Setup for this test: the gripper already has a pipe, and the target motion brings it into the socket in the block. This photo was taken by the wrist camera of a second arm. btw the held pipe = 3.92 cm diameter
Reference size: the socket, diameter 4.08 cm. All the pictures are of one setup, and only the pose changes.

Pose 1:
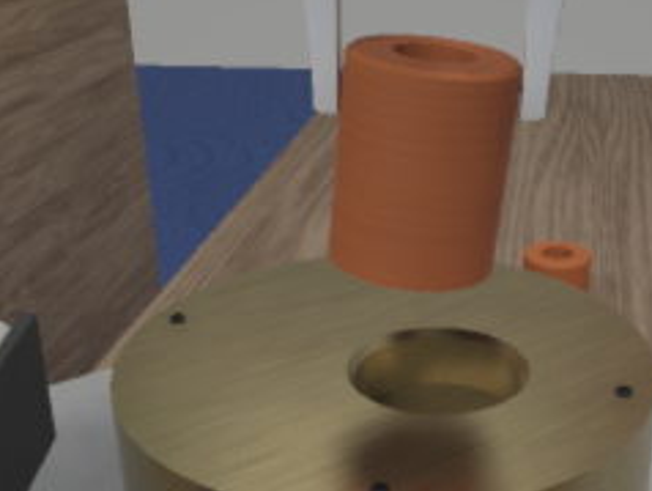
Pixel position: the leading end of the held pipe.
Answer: (410, 257)

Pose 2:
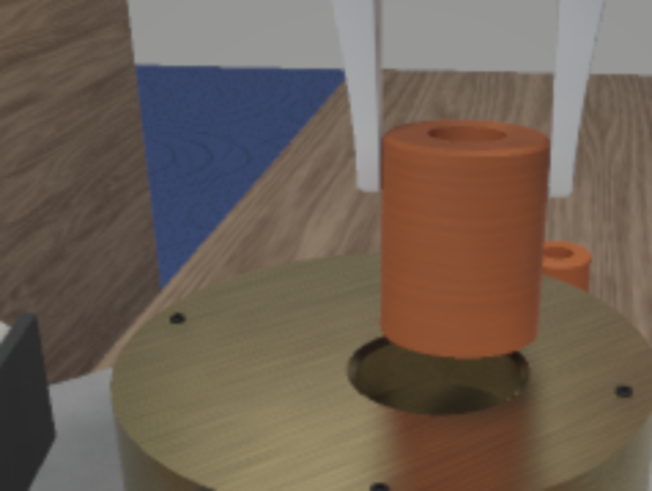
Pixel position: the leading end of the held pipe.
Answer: (458, 326)

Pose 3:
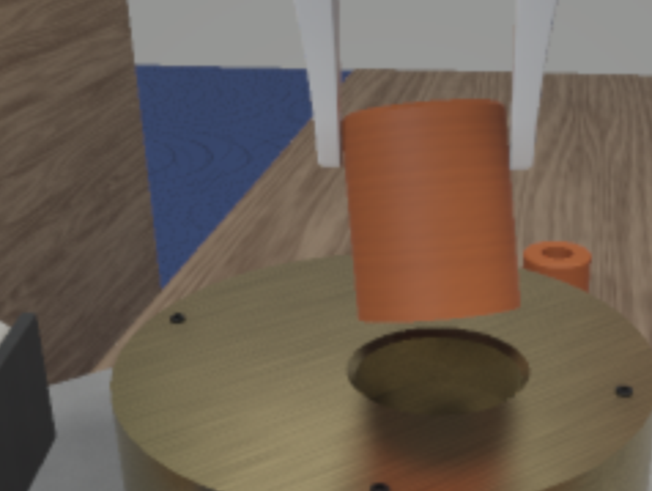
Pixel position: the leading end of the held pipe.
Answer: (439, 312)

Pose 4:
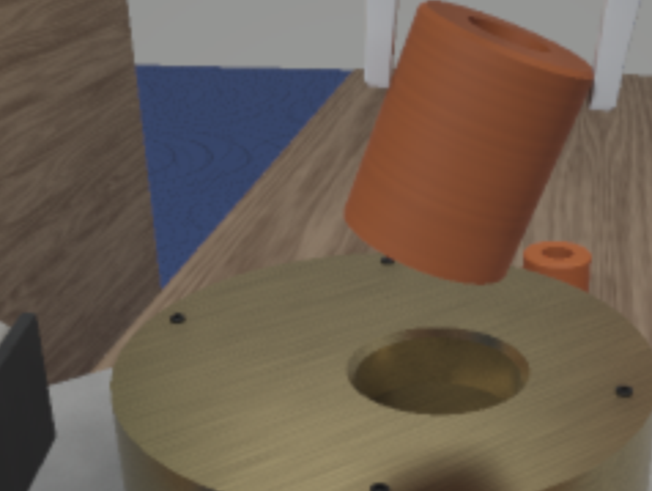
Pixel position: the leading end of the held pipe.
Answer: (425, 239)

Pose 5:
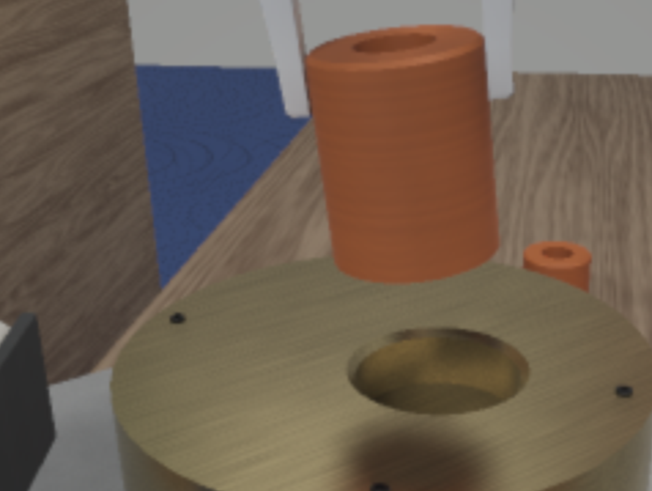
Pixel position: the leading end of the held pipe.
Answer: (416, 249)

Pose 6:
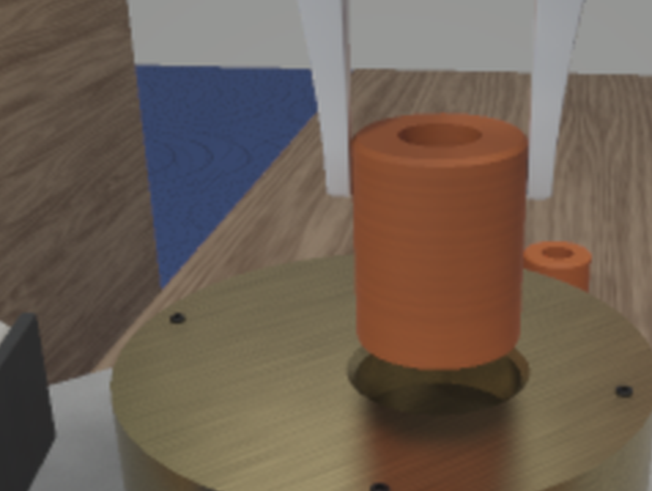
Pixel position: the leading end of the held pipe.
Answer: (438, 330)

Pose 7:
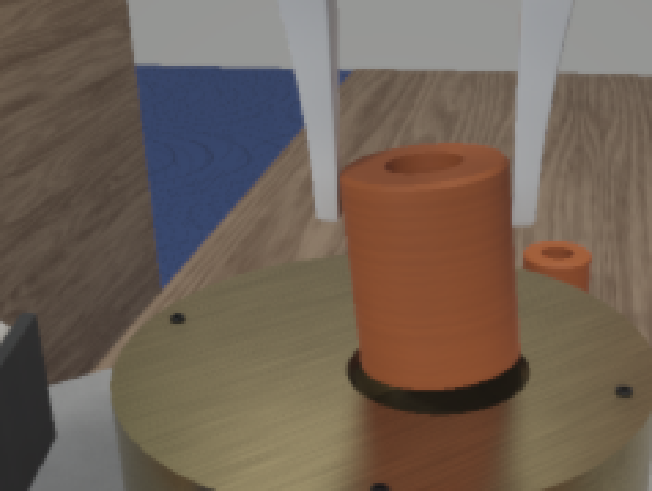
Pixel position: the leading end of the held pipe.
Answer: (440, 353)

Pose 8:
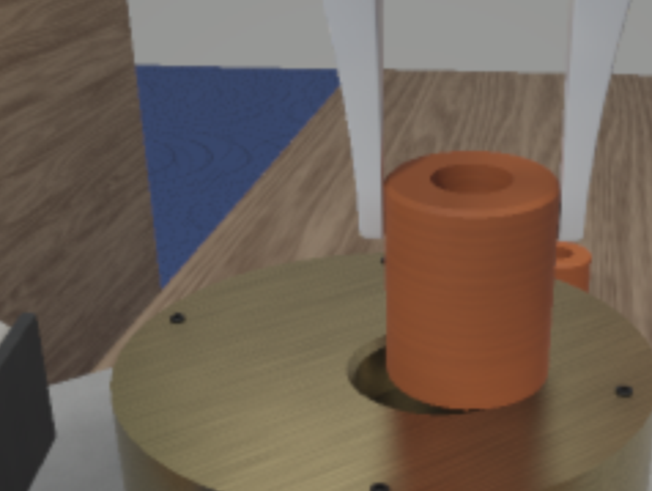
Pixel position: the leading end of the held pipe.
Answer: (467, 365)
